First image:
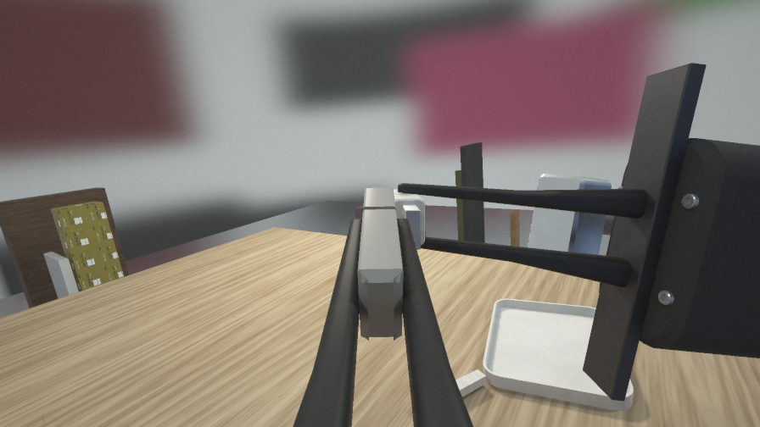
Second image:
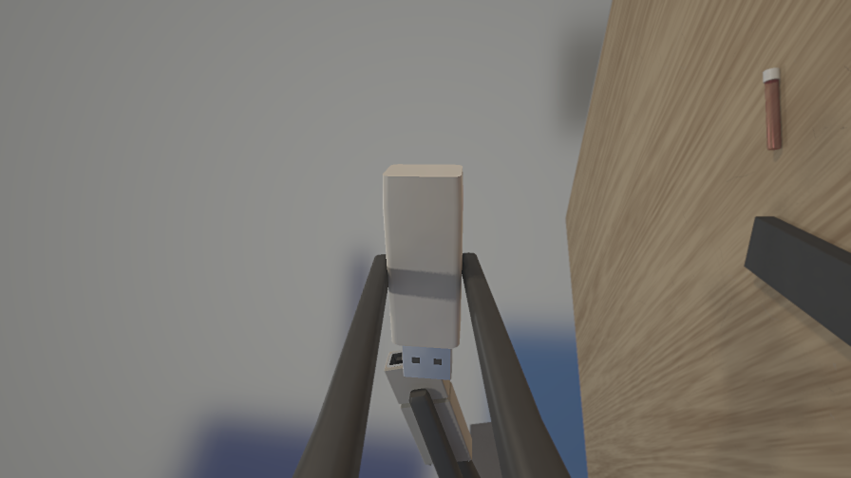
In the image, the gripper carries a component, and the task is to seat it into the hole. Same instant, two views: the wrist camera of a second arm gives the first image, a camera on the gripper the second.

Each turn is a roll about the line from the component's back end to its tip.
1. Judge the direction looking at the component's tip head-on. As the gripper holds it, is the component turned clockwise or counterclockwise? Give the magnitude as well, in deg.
counterclockwise, 8°

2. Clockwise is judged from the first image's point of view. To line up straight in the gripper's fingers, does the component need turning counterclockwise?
no
